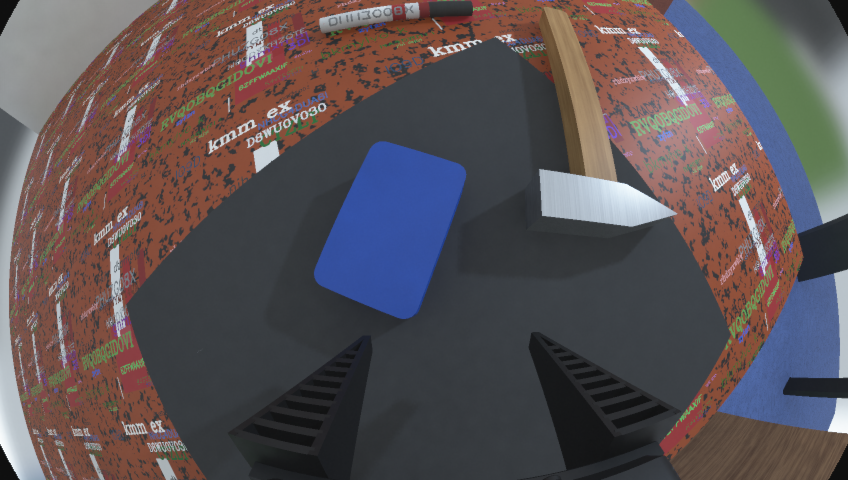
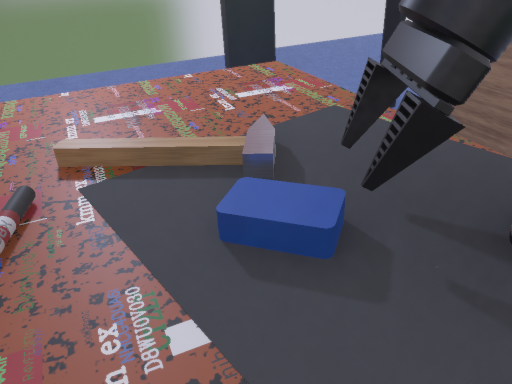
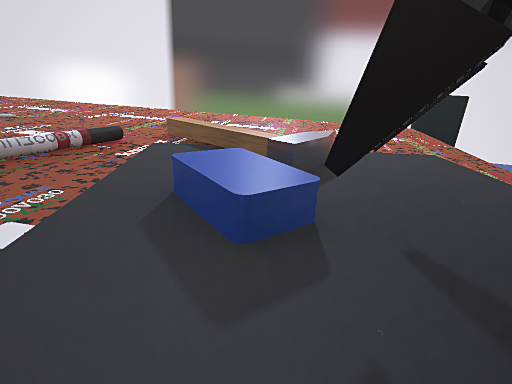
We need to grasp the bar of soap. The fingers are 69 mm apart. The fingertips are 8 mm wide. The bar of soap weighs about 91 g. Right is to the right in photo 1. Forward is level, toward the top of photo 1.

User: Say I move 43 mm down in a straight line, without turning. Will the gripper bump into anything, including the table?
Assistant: Yes
